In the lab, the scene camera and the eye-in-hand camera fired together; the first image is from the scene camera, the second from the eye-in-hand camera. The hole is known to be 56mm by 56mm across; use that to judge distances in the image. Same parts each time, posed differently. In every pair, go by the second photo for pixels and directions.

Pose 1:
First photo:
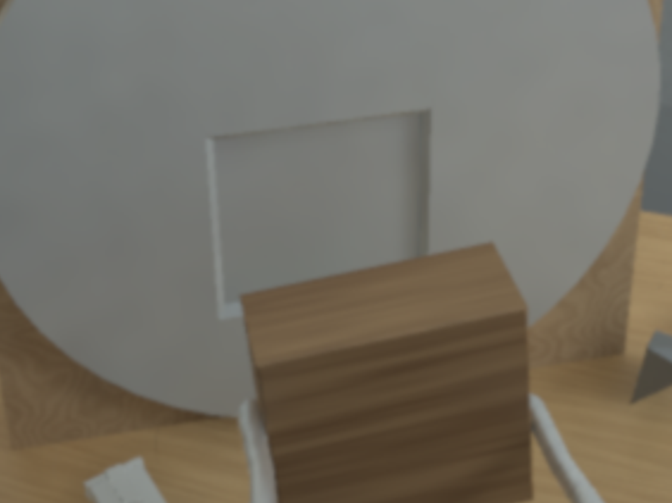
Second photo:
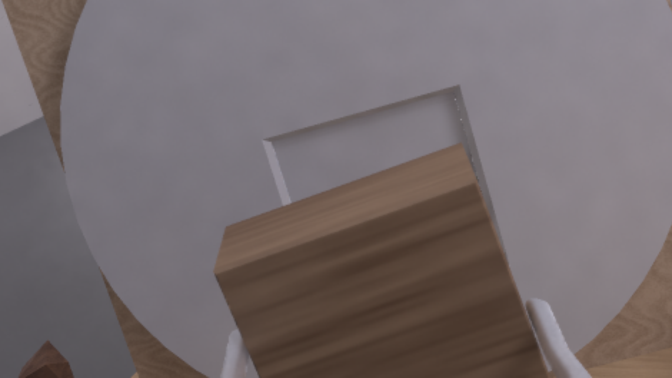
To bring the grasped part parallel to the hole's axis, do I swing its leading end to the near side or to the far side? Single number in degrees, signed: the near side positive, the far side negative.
0.0
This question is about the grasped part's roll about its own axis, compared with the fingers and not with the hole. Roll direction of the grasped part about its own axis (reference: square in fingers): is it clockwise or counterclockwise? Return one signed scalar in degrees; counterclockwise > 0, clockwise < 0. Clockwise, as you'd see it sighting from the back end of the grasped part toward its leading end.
14.5
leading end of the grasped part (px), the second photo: [386, 292]
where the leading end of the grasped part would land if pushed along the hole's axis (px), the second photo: [373, 178]

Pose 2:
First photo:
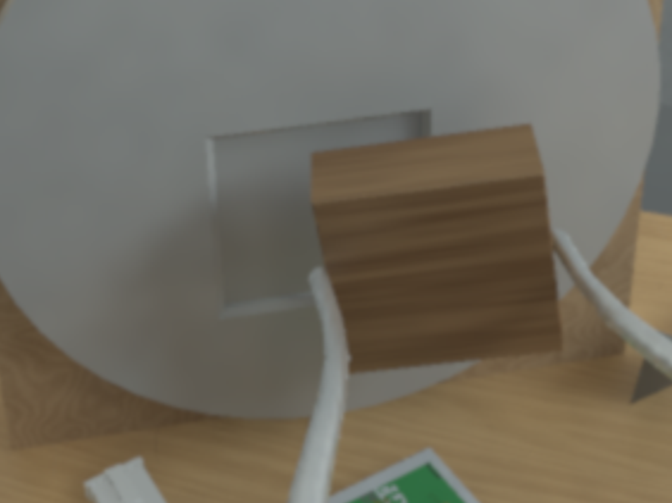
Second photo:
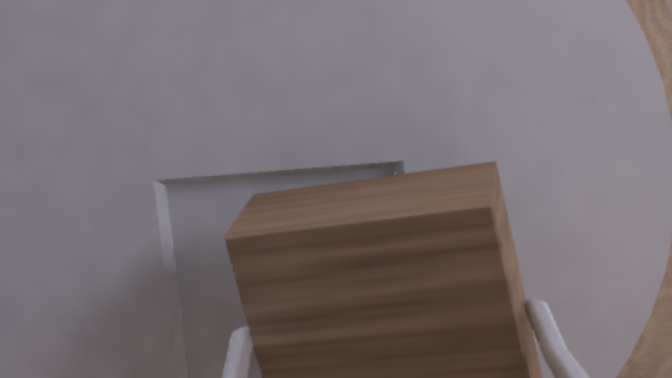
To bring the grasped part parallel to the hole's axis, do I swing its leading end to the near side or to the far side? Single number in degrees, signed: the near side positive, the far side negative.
-1.3
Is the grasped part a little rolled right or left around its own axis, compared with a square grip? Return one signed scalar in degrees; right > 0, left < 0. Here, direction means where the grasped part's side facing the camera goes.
-7.0
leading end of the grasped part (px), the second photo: [398, 292]
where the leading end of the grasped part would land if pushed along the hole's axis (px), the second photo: [392, 253]

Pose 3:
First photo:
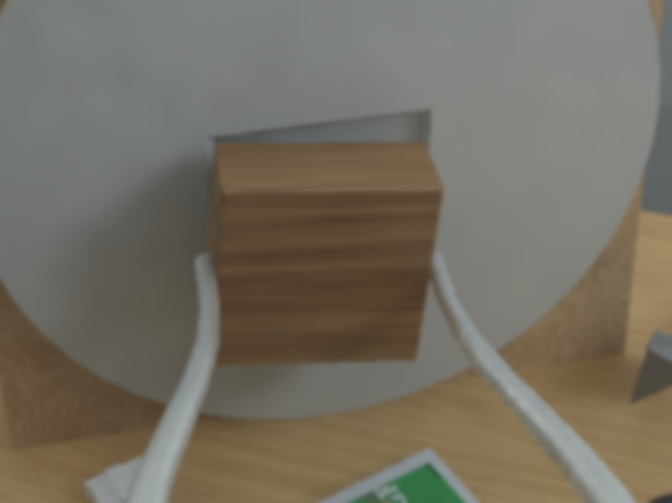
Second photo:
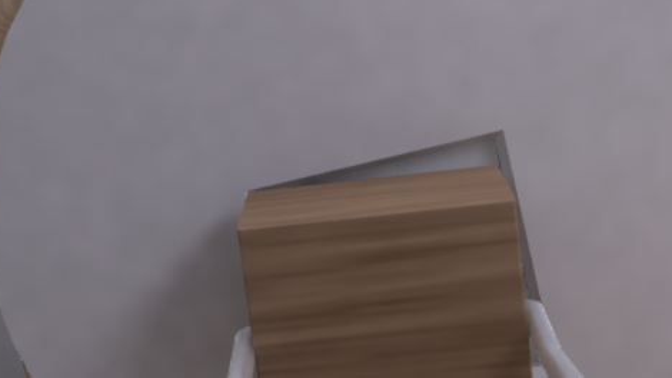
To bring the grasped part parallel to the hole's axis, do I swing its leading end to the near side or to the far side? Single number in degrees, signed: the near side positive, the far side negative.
0.0
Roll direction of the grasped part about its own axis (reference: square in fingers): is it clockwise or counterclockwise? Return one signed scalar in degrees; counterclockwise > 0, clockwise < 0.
0.5
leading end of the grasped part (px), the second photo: [385, 295]
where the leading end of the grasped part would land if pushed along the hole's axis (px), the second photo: [383, 284]

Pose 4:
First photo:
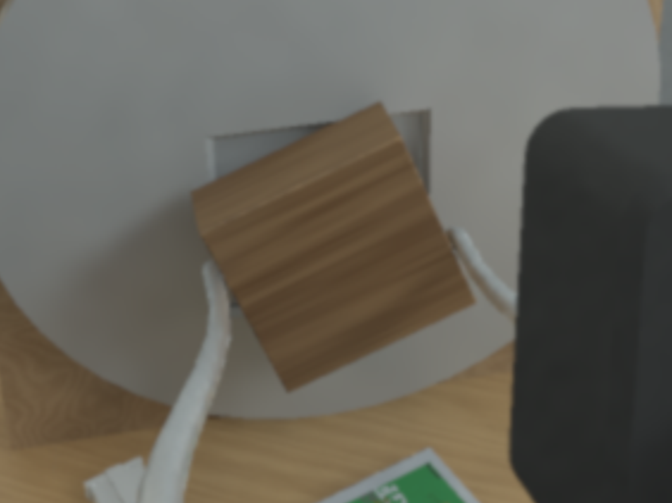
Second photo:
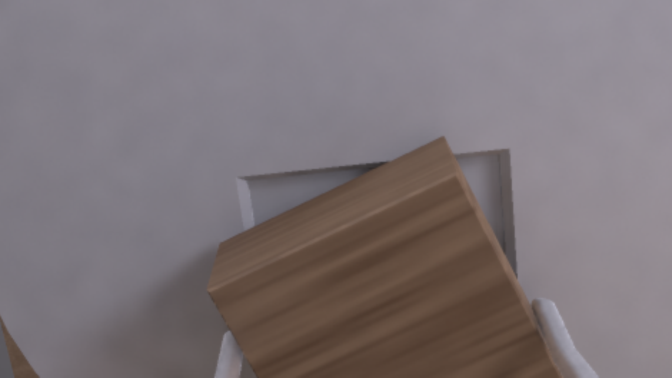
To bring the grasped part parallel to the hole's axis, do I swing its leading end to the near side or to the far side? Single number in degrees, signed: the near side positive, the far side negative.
6.0
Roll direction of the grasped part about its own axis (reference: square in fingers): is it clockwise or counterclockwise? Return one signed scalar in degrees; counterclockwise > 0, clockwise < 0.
20.7
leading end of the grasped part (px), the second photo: [386, 292]
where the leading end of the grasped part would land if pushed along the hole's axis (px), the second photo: [384, 280]

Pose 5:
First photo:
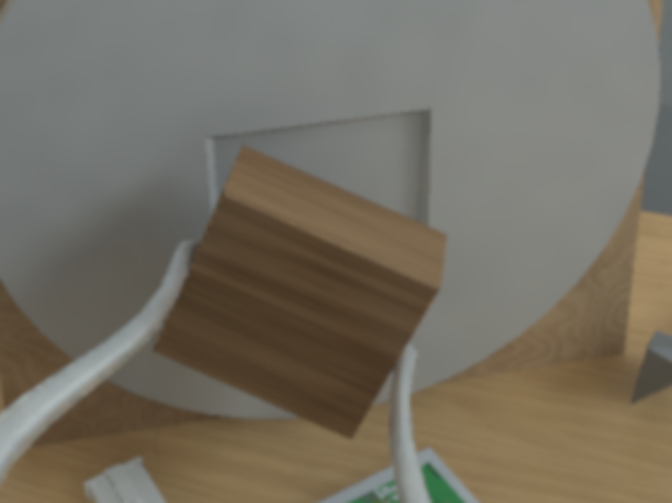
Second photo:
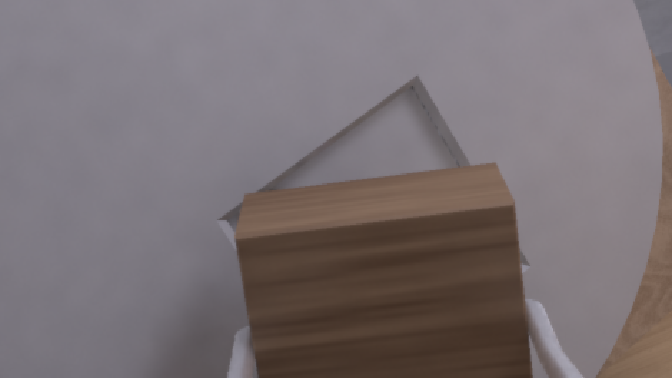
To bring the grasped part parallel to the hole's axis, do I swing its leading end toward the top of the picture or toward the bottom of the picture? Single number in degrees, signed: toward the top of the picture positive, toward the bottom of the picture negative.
-10.4
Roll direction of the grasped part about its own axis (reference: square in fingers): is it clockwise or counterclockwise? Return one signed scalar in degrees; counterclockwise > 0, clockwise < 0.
1.4
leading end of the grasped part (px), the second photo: [385, 292]
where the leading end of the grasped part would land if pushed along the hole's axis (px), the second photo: [355, 267]
